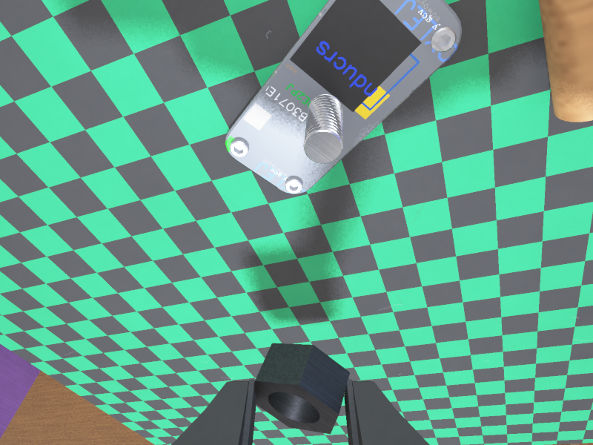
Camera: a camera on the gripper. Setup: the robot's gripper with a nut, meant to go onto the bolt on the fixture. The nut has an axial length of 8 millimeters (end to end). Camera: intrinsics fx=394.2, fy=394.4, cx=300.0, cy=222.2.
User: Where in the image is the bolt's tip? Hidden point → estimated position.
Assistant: (323, 147)
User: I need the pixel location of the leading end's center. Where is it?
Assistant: (307, 368)
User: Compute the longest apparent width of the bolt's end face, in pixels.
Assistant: 39 px
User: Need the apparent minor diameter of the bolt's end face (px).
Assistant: 33 px
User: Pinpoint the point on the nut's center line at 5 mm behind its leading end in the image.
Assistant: (299, 390)
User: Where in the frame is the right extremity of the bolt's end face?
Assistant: (342, 148)
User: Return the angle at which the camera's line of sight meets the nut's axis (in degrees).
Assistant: 62 deg
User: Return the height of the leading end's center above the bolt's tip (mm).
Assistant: 45.6 mm
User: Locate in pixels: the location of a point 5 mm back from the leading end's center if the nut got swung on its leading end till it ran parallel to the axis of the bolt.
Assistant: (306, 392)
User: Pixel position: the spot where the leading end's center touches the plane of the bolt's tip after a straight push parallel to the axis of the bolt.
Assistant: (317, 218)
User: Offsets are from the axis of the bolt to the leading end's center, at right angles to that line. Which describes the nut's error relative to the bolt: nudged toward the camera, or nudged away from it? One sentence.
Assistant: It's nudged away from the camera.
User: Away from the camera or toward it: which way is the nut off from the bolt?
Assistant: away
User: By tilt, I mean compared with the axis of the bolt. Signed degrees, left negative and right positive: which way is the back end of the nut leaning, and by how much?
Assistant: -15°
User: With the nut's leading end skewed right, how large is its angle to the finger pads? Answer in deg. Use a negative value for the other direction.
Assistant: 19
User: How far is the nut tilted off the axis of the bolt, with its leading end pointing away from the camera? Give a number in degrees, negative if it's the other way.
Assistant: 2
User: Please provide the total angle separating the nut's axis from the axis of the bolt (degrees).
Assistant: 15 deg
